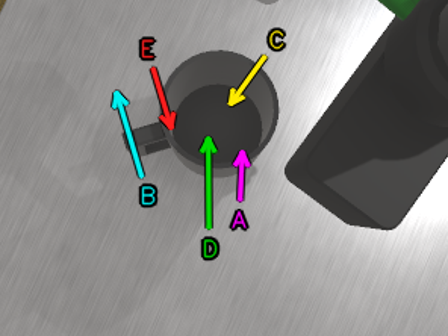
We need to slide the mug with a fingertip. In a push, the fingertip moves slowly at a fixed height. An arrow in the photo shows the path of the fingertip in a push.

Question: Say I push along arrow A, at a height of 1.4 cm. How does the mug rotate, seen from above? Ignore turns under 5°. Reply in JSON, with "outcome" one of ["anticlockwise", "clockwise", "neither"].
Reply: {"outcome": "anticlockwise"}

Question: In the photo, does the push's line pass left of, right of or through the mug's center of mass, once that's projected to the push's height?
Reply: Right of it

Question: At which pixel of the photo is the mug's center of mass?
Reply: (209, 123)

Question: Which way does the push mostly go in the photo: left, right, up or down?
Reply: up

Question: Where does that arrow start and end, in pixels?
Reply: From (240, 199) to (242, 152)
